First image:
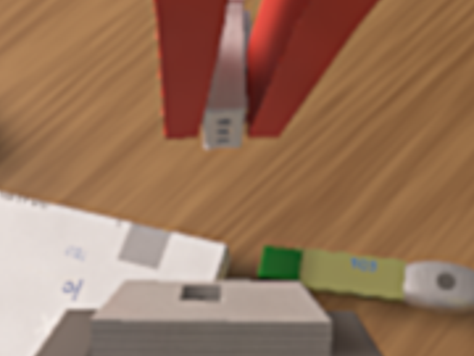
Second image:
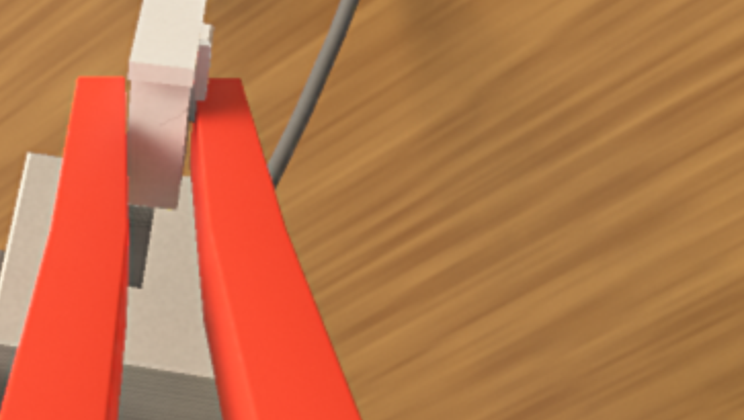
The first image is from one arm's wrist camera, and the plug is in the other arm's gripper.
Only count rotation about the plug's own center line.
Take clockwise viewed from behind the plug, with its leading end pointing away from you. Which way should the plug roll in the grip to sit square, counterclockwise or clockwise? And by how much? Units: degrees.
7.8° counterclockwise
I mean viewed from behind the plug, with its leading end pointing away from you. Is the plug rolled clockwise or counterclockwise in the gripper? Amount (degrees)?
7.8° clockwise
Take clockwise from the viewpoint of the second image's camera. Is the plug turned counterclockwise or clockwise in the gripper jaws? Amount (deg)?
7.8° clockwise
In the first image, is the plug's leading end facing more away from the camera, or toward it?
toward
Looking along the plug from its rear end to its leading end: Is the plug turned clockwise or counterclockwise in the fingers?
clockwise
